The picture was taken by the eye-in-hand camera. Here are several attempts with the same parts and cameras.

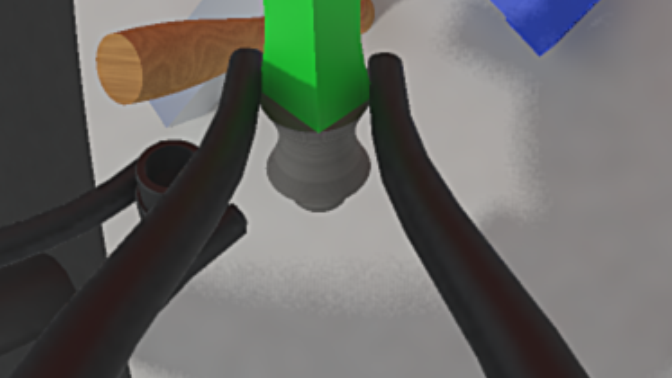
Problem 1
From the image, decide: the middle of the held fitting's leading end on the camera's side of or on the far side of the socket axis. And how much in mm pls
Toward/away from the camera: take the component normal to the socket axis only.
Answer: 12 mm to the camera's side

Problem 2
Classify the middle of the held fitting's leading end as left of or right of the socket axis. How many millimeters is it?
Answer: 30 mm right

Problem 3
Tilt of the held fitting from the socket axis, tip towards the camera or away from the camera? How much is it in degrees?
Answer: 5° towards

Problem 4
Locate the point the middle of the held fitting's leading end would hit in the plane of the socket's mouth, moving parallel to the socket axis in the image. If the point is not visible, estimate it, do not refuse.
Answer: (319, 199)

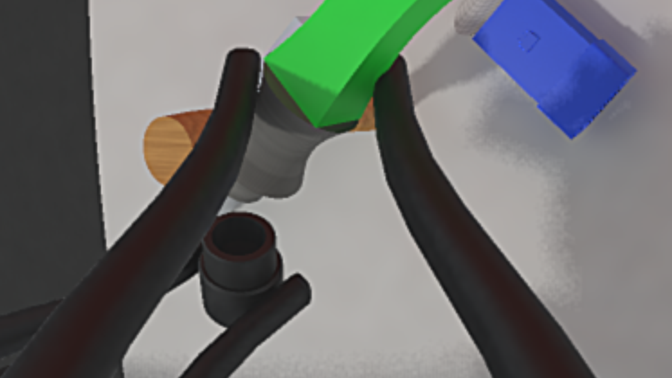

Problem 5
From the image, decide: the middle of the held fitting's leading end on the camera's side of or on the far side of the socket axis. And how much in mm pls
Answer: 3 mm to the camera's side

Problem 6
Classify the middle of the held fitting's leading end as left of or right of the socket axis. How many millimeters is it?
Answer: 0 mm

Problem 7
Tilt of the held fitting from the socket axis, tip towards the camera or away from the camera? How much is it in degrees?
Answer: 5° away

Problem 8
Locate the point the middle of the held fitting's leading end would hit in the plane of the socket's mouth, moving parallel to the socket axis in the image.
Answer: (241, 245)

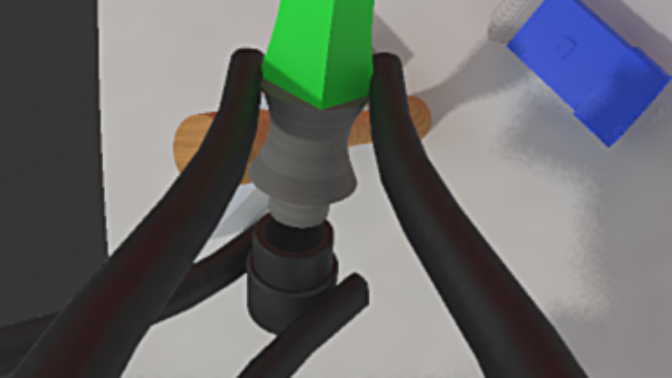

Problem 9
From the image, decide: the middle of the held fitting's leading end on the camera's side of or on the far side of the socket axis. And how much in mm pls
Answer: 2 mm to the camera's side

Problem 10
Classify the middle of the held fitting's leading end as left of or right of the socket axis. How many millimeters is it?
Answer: 1 mm right

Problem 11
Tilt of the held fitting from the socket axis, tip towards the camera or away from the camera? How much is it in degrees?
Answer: 9° towards

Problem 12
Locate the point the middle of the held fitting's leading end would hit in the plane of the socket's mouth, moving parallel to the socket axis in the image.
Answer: (296, 238)

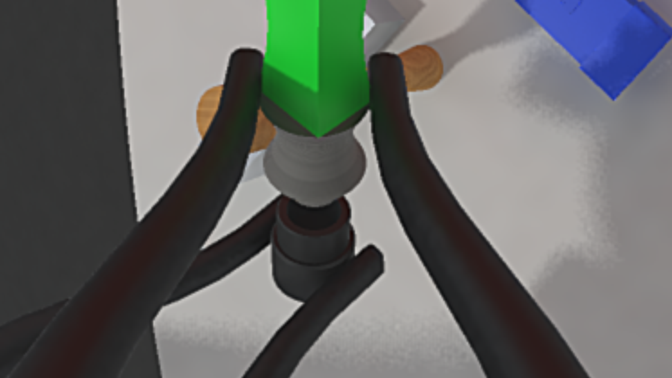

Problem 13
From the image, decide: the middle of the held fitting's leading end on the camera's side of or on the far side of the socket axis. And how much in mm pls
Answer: 2 mm to the camera's side

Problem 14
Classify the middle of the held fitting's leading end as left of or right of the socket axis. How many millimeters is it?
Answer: 0 mm

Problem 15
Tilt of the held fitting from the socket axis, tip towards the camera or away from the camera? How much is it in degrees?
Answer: 6° away

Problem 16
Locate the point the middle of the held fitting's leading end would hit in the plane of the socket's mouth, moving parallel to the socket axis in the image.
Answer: (314, 215)

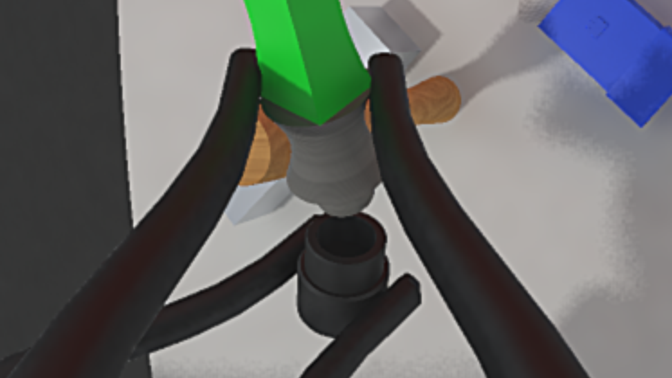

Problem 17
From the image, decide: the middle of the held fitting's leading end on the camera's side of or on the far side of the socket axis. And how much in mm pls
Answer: 6 mm to the far side

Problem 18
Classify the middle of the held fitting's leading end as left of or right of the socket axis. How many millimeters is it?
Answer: 1 mm left

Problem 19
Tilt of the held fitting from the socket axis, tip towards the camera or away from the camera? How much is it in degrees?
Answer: 1° away

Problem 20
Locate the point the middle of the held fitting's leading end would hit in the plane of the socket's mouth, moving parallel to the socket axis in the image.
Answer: (344, 216)

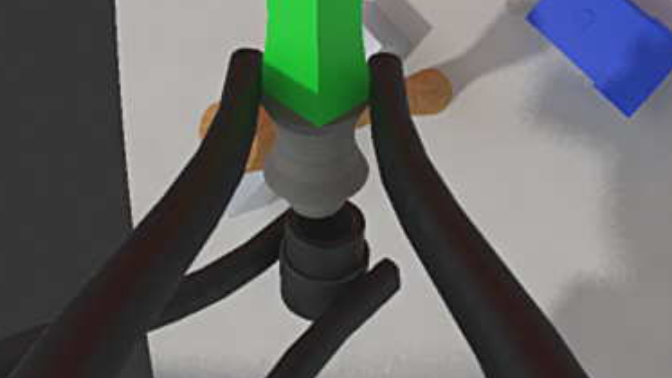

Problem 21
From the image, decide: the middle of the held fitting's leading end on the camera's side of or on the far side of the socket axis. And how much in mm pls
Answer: 1 mm to the far side

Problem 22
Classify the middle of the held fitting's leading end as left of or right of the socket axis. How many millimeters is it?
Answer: 2 mm left

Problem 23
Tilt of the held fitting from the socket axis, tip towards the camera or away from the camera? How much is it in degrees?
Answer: 1° away

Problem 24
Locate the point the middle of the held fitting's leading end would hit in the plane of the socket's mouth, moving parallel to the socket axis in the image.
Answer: (315, 215)

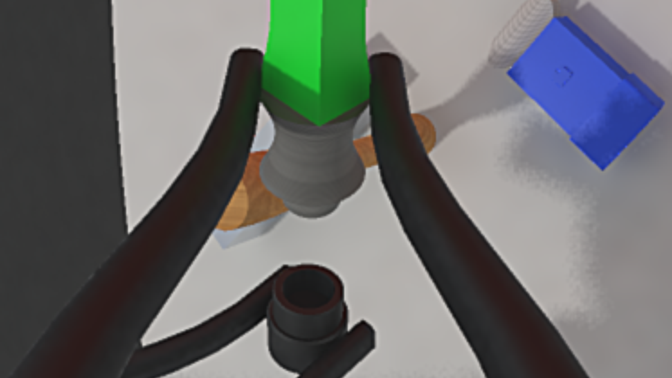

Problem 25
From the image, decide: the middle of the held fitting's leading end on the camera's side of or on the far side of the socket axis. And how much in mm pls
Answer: 0 mm

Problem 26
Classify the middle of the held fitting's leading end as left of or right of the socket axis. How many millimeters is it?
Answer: 0 mm

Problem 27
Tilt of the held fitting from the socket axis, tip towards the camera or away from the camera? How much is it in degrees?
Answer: 0°

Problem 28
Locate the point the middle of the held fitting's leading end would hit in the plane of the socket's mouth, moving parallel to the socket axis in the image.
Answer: (308, 288)

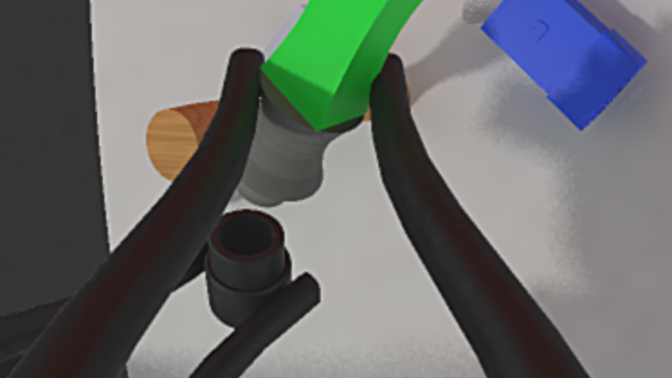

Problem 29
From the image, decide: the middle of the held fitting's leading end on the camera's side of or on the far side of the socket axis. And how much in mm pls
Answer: 1 mm to the far side

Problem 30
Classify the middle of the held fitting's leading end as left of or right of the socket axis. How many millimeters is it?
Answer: 3 mm right

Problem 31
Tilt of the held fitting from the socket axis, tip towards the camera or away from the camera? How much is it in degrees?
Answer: 4° away

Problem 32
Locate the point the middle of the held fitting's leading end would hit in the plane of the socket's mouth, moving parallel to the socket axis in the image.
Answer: (261, 230)
